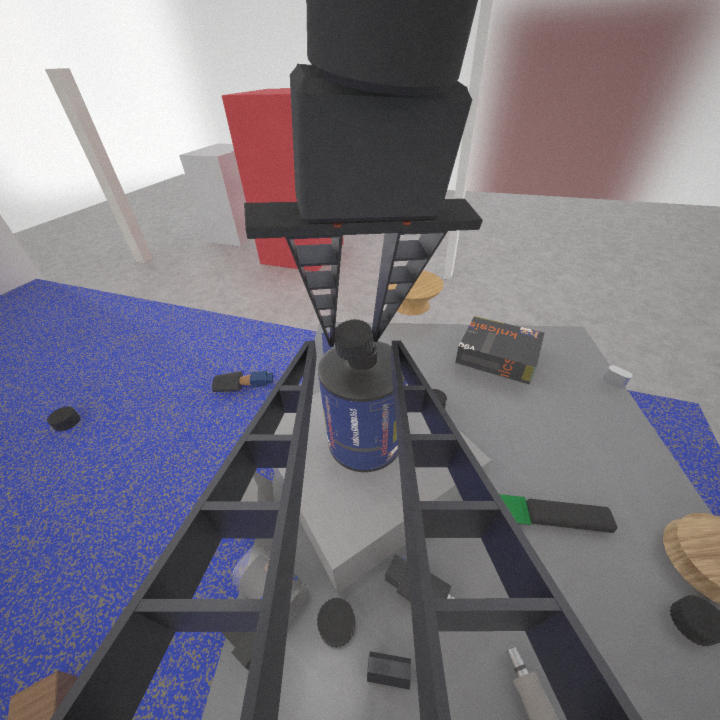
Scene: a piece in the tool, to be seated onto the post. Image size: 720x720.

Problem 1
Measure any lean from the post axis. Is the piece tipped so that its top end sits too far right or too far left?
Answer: left
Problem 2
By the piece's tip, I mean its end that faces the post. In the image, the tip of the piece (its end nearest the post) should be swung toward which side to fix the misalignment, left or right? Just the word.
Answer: left
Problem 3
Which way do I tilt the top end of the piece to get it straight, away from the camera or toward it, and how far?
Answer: Away from the camera, 9 degrees
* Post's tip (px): [361, 348]
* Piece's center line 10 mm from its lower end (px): [353, 336]
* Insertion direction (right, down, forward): [0.03, 0.75, 0.66]
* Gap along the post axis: 2.6 mm
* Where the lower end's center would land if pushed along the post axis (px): [355, 349]
